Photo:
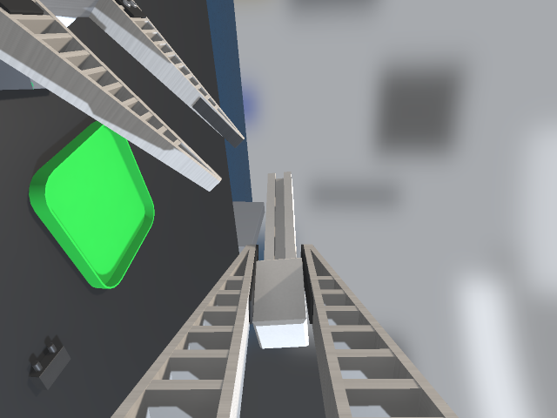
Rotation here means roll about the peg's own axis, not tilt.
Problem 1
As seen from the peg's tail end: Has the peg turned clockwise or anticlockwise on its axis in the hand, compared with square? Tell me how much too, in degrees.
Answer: 7 degrees anticlockwise
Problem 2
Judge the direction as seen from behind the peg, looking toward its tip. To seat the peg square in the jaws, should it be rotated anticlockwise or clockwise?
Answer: clockwise
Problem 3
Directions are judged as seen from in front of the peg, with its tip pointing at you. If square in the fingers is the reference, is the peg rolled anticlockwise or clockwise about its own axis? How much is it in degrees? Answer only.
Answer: 7 degrees clockwise
